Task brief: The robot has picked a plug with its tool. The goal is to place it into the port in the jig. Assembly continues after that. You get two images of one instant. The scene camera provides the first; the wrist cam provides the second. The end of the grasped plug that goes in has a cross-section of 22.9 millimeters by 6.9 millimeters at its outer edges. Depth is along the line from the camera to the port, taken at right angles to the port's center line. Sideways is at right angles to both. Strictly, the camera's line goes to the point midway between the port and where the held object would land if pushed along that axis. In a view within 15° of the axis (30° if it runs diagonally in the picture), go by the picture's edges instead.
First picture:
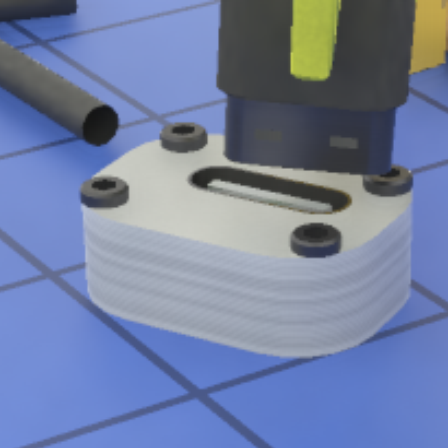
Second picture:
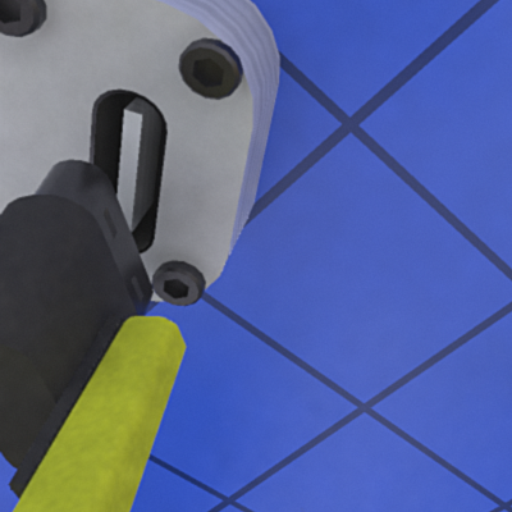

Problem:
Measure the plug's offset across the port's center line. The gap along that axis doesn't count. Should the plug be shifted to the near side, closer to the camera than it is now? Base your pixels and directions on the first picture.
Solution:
No

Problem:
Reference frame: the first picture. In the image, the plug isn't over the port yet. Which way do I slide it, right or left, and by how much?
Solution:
Left, 5.2 mm

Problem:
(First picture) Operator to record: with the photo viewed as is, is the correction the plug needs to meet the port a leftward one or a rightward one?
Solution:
Leftward

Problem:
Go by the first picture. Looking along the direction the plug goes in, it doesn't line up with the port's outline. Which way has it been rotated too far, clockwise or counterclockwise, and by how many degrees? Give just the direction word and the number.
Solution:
counterclockwise 21

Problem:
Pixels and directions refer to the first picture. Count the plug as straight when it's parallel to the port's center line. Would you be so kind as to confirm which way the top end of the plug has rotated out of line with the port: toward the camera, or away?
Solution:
Away

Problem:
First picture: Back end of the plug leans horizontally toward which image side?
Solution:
Right
